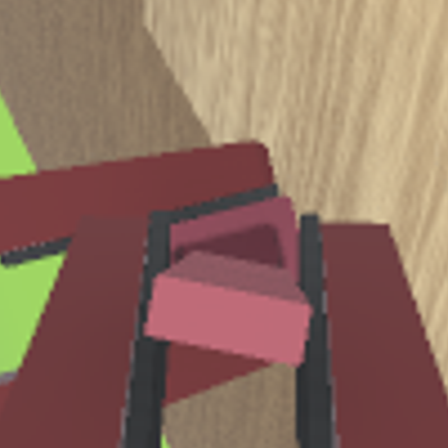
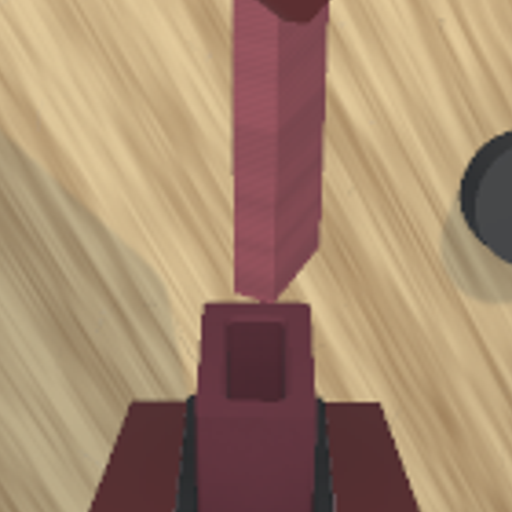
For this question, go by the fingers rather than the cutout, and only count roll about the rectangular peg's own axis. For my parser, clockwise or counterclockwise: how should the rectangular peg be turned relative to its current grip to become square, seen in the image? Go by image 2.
counterclockwise

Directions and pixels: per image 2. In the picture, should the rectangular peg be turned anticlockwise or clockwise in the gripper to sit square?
anticlockwise

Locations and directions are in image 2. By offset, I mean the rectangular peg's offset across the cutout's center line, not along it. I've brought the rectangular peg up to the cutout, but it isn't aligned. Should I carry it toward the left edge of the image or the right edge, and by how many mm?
The left edge, 1.6 mm

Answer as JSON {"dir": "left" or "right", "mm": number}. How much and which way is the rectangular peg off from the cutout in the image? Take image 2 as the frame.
{"dir": "right", "mm": 1.6}

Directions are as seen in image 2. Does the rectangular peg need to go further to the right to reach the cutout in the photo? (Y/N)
N

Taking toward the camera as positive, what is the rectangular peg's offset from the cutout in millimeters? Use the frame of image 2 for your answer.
-0.7 mm

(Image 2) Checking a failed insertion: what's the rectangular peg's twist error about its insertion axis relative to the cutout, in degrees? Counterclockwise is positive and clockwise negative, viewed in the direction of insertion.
-25°

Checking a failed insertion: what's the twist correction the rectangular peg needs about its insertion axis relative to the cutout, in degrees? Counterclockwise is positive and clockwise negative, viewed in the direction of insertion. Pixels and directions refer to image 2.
25°
